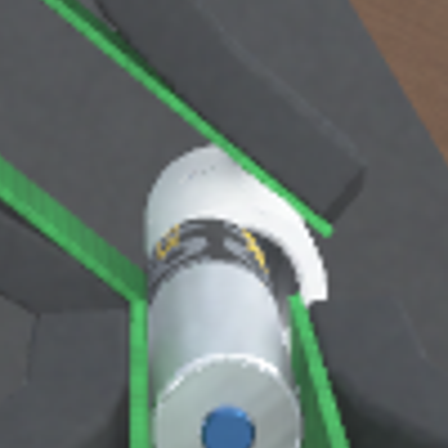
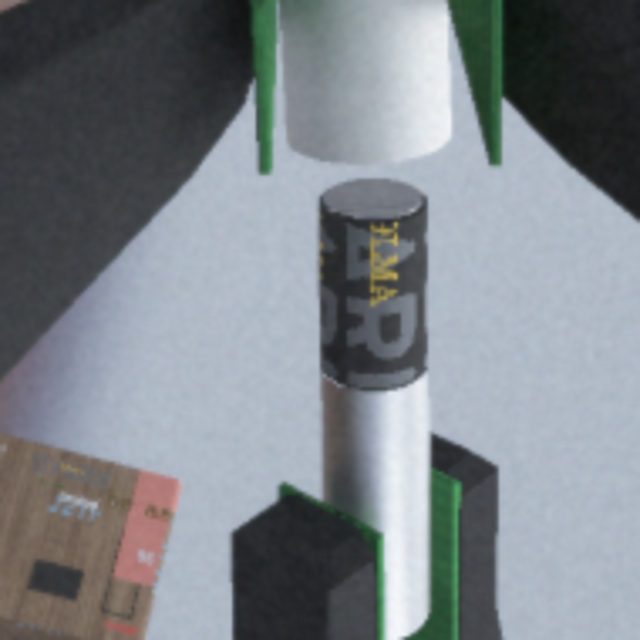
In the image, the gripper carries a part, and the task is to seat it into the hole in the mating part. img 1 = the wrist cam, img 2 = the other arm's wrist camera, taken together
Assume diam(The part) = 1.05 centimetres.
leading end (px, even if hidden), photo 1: [206, 275]
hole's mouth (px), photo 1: [237, 293]
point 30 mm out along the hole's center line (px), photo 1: [256, 373]
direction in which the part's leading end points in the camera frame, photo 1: [-0.02, -0.29, 0.96]
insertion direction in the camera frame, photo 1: [-0.02, -0.25, 0.97]
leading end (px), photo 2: [372, 197]
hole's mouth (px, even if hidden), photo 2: [368, 135]
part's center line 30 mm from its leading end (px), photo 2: [375, 483]
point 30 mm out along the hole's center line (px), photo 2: [381, 421]
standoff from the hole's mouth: 4.8 mm
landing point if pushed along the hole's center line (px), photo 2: [370, 149]
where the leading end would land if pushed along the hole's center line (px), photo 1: [204, 265]
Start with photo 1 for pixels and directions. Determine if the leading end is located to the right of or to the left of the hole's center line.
left
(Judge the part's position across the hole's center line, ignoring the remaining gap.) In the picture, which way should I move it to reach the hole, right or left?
right
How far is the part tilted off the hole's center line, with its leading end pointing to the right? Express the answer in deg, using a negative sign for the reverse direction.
0
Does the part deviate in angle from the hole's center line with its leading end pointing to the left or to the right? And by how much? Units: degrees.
0°
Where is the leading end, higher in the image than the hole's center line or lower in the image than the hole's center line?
higher
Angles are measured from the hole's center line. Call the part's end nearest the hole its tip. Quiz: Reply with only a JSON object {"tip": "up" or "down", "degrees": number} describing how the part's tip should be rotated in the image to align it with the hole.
{"tip": "down", "degrees": 2}
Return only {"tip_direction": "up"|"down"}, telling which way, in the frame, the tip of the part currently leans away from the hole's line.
{"tip_direction": "up"}
